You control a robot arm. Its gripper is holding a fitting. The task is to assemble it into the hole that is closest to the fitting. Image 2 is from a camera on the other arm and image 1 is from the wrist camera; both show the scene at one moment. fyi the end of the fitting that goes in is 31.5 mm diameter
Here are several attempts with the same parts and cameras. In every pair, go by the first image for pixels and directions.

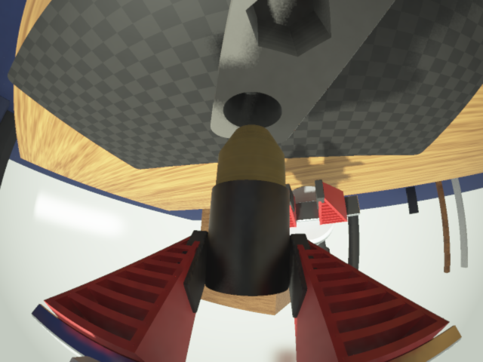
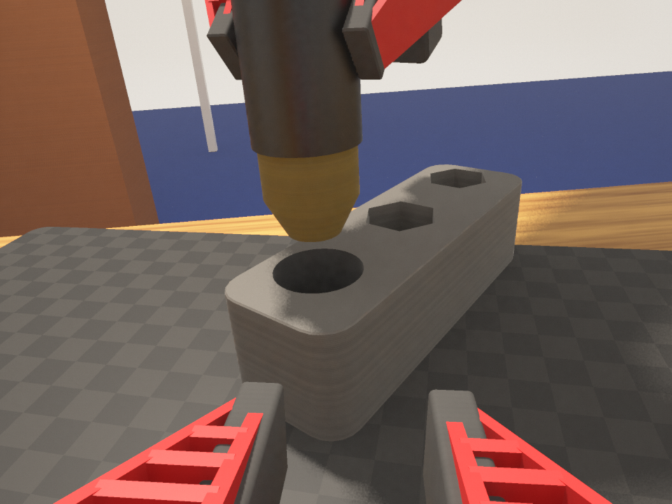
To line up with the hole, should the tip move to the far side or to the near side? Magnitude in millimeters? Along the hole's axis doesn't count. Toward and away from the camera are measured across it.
0.0 mm
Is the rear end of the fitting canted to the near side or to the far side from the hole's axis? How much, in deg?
0°
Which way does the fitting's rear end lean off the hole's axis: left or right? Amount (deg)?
0°
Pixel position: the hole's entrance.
(252, 112)
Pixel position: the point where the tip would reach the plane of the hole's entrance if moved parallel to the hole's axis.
(252, 112)
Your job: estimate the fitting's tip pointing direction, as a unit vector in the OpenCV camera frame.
[0.04, -0.94, 0.33]
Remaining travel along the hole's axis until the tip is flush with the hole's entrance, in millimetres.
15.1 mm

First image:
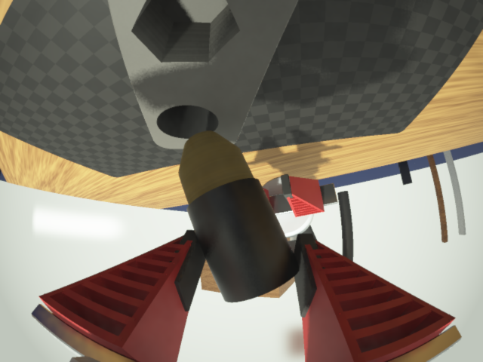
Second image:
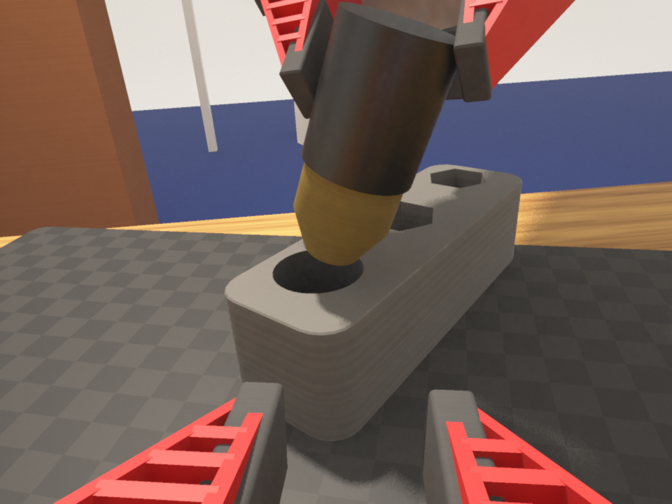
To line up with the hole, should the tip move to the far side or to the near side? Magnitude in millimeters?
0.8 mm to the near side
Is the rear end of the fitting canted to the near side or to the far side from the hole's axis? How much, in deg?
8° to the near side
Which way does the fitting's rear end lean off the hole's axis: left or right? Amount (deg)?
18° right
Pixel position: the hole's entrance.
(187, 124)
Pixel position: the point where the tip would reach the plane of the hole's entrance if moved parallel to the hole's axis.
(201, 125)
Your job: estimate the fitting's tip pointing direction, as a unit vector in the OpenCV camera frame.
[-0.40, -0.87, 0.29]
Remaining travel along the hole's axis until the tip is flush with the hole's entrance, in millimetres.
10.5 mm
